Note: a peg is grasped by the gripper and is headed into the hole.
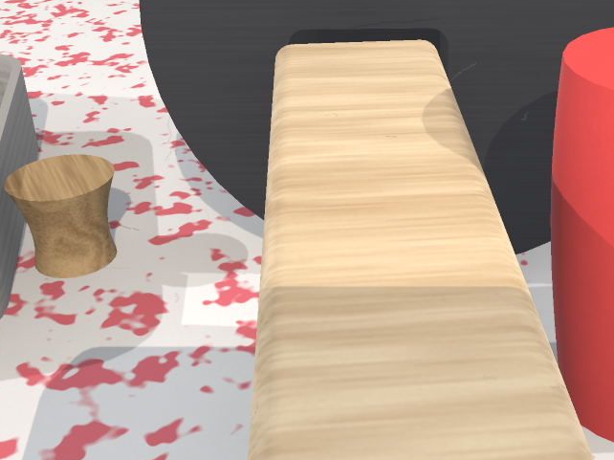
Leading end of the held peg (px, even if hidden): (358, 115)
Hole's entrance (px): (369, 104)
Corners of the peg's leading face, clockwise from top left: (280, 48), (431, 43), (429, 176), (289, 183)
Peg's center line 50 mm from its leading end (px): (374, 234)
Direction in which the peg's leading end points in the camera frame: [-0.10, -0.47, 0.88]
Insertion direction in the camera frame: [0.01, -0.46, 0.89]
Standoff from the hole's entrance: 3.8 mm
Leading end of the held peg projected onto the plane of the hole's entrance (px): (359, 108)
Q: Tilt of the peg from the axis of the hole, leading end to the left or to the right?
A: Left
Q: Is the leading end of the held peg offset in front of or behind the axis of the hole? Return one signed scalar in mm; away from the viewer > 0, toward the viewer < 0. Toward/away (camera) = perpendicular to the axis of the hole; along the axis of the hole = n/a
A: +1.3
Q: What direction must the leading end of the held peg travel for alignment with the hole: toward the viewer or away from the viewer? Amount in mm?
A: Toward, 1.3 mm
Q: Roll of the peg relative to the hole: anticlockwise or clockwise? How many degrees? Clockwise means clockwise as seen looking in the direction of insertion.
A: 0°
